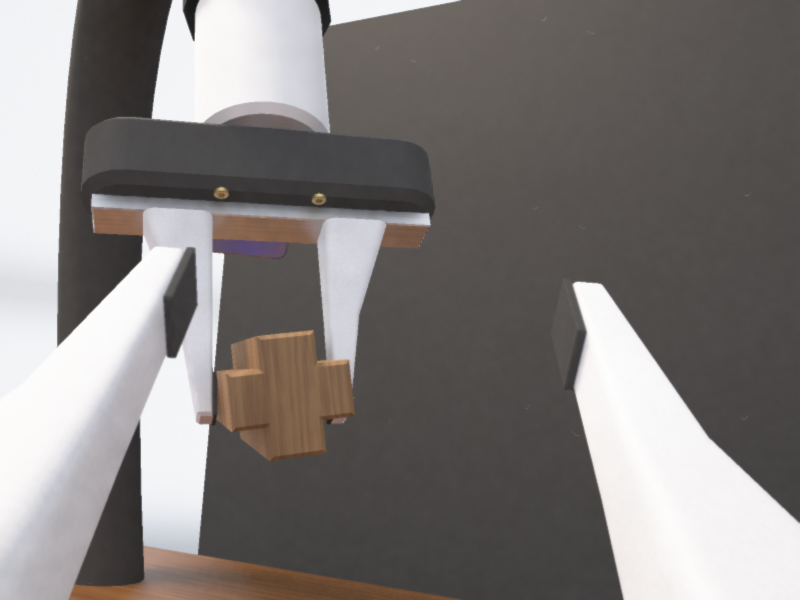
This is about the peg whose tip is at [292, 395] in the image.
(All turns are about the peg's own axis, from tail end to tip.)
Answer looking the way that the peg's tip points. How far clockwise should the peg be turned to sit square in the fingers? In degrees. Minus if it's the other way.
-7

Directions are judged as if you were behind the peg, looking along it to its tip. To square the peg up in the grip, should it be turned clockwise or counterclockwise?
Counterclockwise

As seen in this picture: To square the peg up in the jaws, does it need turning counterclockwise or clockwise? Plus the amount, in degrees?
7 deg clockwise

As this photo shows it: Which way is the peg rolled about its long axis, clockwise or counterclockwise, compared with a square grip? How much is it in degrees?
7 deg counterclockwise
